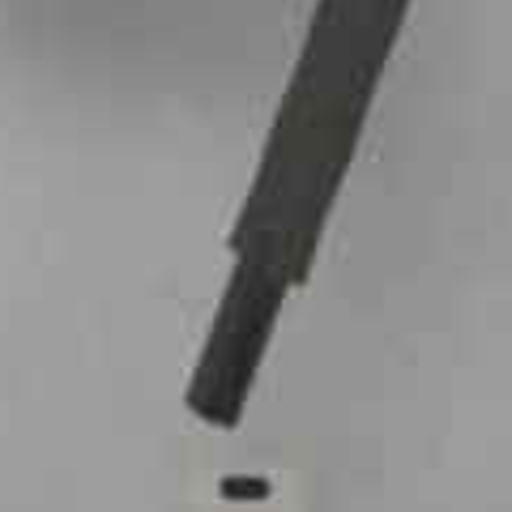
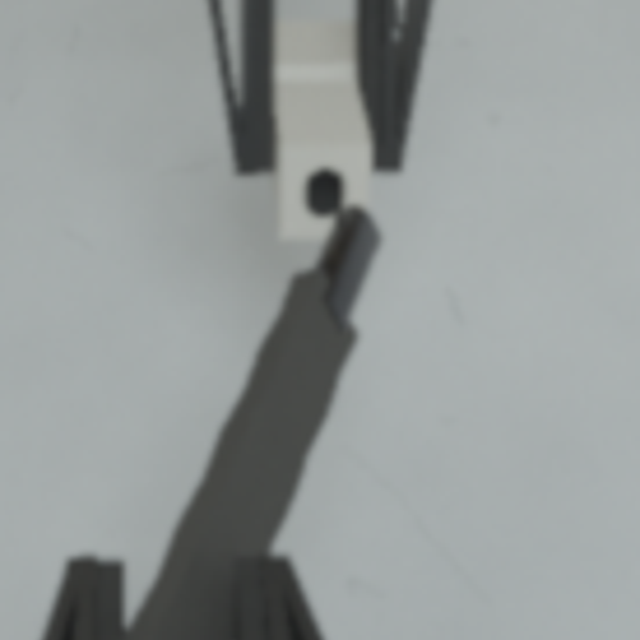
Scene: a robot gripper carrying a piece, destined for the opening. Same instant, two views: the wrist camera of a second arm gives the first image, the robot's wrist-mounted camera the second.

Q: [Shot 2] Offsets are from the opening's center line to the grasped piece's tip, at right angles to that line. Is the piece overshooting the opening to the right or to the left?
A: right

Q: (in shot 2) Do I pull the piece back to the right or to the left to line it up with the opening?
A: left

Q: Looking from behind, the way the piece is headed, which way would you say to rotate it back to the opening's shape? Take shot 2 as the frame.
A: Clockwise.

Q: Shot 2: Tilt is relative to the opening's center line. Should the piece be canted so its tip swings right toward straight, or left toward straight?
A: Left

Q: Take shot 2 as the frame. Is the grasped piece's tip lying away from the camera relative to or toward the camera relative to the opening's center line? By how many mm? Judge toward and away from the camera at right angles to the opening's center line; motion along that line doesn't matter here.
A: 0.8 mm away
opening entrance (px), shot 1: (245, 488)
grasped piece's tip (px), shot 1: (209, 414)
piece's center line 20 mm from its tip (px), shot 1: (280, 222)
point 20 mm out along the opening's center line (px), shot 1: (245, 286)
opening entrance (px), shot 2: (324, 192)
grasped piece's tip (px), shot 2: (360, 226)
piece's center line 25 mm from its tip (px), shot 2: (303, 358)
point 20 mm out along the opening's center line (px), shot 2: (342, 288)
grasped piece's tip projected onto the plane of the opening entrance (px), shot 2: (353, 193)
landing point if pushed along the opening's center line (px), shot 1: (209, 487)
